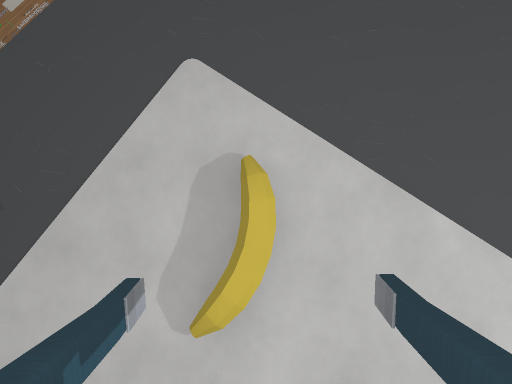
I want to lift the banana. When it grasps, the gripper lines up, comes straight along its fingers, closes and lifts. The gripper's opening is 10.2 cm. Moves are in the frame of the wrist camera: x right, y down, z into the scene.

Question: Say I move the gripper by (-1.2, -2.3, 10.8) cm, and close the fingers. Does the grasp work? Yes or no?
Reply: Yes

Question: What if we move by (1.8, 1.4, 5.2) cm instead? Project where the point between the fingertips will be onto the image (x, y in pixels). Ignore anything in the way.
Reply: (288, 288)

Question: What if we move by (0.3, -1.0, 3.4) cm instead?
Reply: (265, 254)

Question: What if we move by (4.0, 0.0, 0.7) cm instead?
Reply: (344, 286)

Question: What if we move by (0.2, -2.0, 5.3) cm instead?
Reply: (261, 232)

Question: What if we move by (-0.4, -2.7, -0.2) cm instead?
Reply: (251, 230)

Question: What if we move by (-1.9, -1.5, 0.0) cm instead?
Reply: (215, 256)

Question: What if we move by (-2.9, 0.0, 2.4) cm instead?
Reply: (203, 277)
